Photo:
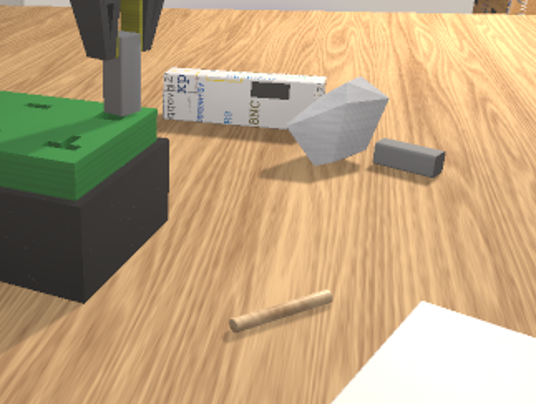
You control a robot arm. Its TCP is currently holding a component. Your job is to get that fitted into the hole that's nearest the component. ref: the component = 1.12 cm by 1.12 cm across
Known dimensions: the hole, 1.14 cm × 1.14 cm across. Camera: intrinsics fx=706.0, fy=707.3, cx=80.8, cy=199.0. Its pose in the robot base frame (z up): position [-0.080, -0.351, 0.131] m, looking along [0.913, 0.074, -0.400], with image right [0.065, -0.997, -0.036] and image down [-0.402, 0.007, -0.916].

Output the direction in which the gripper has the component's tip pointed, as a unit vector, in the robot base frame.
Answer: [-0.02, 0.00, -1.00]
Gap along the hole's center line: 1 mm

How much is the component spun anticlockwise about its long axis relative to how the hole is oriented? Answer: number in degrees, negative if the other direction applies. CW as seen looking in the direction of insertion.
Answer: -17

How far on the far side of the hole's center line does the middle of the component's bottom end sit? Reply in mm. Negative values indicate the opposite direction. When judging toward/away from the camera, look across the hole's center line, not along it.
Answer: 1

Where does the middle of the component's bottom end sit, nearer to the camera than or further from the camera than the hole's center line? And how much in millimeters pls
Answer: Further, 1 mm
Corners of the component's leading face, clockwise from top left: (101, 111), (121, 105), (142, 110), (123, 116)
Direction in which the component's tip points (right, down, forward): [0.03, 0.92, 0.39]
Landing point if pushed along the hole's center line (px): (122, 114)
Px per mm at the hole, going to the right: 2.6
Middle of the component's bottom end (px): (122, 110)
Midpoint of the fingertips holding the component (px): (119, 53)
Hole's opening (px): (112, 115)
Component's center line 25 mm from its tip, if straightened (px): (121, 46)

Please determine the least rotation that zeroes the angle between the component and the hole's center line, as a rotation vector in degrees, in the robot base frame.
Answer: [0, -1, 0]

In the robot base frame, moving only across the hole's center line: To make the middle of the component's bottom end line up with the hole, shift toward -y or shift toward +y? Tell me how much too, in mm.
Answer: +y, 4 mm
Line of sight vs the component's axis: 74°
